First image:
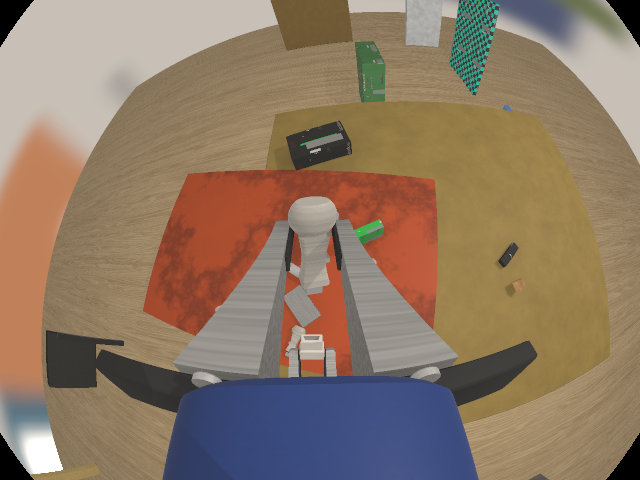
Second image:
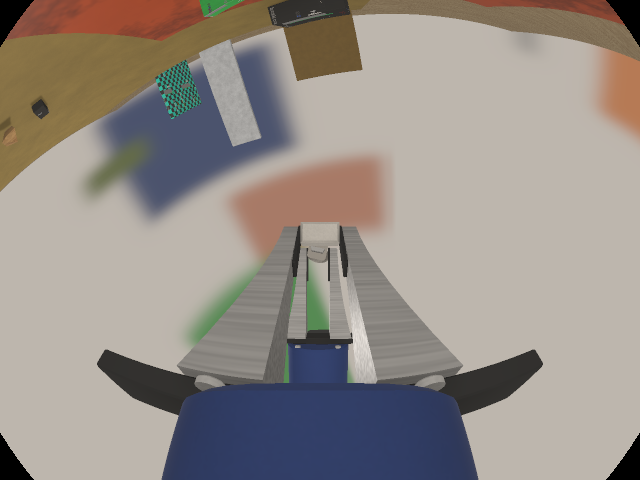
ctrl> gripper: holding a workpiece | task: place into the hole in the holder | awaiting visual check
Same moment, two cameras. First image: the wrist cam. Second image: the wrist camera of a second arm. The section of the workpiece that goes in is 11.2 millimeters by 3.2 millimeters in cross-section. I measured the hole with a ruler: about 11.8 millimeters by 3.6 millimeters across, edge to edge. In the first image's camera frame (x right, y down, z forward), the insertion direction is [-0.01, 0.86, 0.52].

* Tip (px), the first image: x=314, y=292
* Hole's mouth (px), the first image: x=311, y=338
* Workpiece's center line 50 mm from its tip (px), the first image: x=312, y=210
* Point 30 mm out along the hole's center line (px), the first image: x=310, y=310
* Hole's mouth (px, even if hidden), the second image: x=320, y=239
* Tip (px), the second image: x=317, y=249
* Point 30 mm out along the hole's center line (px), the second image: x=320, y=246
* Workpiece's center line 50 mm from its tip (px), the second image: x=318, y=255
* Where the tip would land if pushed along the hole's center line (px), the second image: x=316, y=240
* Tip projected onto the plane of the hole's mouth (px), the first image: x=314, y=338

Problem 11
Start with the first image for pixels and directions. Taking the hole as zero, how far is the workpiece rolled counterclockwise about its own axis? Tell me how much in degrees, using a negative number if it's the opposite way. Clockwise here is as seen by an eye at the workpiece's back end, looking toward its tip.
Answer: 12

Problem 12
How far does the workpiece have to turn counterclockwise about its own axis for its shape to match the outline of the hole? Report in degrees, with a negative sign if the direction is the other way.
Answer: -12

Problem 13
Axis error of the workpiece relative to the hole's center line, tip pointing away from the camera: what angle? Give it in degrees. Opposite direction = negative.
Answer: 0

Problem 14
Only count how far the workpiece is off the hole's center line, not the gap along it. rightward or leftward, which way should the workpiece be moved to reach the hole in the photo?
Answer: leftward

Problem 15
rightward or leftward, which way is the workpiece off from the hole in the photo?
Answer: rightward

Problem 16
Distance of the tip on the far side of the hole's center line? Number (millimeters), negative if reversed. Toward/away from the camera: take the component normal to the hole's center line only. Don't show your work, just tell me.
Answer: 0

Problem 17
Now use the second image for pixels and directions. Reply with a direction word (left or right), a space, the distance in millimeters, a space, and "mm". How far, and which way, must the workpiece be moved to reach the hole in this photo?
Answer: right 2 mm

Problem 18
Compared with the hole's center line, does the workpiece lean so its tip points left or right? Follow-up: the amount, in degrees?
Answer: 0°

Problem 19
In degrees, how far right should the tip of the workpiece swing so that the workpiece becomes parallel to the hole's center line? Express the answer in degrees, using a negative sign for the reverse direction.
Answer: 0
